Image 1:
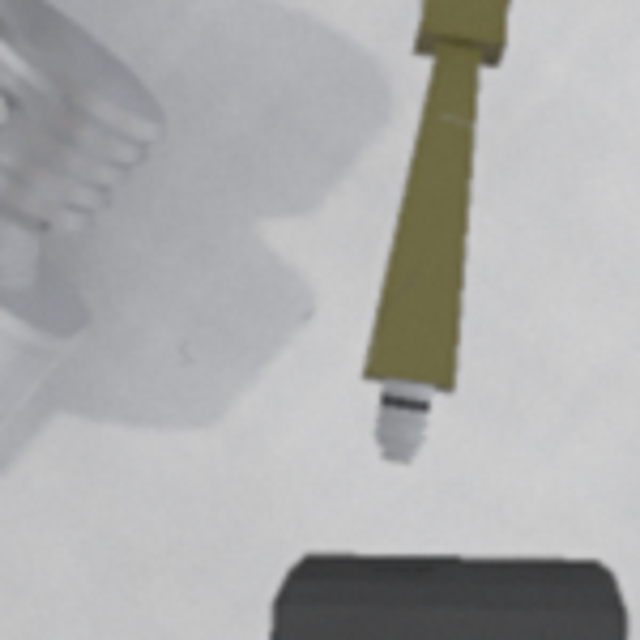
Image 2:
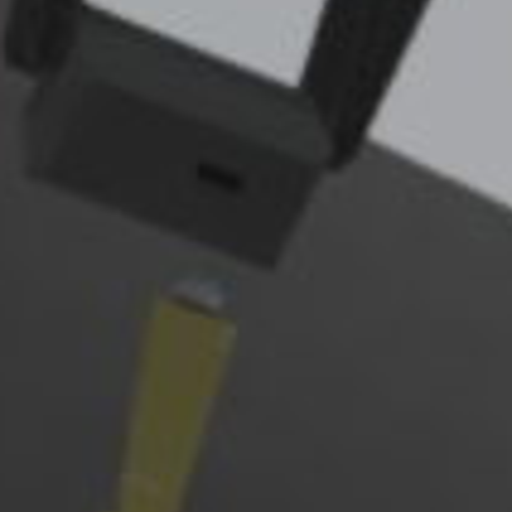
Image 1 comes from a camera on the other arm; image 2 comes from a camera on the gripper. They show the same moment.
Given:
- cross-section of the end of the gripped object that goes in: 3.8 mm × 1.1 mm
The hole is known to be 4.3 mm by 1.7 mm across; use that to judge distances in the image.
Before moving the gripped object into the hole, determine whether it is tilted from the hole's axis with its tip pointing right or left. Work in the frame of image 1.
Left
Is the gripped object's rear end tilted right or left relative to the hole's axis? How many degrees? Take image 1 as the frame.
Right, 7.8°
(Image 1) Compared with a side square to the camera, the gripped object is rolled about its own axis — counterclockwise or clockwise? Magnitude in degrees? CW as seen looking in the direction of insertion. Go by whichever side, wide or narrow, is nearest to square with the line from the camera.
Unclear from this view: probably between 18.0° clockwise and 21.0° counterclockwise. A closer look or another angle would help.
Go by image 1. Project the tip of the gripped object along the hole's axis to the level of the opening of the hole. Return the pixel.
(394, 550)
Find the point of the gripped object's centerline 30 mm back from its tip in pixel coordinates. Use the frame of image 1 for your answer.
(453, 82)
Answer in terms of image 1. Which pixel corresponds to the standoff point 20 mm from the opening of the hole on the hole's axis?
(406, 281)
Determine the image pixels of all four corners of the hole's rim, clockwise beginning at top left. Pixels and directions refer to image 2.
(200, 160), (246, 178), (237, 195), (192, 177)
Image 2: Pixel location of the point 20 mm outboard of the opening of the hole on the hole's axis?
(245, 274)
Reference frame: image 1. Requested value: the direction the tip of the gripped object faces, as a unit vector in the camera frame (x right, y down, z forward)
[-0.15, 0.94, -0.32]
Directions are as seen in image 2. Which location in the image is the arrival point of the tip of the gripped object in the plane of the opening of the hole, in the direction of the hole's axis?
(194, 250)
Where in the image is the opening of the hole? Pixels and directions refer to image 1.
(401, 569)
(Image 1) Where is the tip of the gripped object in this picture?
(395, 462)
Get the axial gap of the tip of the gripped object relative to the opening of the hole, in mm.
6.4 mm
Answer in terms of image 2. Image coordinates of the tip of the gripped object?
(201, 281)
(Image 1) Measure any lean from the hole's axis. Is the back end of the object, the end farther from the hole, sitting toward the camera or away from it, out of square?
Away from it
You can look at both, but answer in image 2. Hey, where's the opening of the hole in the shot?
(219, 178)
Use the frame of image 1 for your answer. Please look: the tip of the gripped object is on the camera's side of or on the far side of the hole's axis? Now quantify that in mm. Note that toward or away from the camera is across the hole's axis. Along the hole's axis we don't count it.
Far side, 7.0 mm
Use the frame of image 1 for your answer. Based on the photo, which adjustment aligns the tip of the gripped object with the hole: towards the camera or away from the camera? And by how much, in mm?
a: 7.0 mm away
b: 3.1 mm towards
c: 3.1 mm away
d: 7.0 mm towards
d
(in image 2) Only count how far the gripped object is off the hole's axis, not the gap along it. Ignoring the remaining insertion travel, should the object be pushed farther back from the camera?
No.
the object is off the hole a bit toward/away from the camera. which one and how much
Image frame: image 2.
away, 6.0 mm
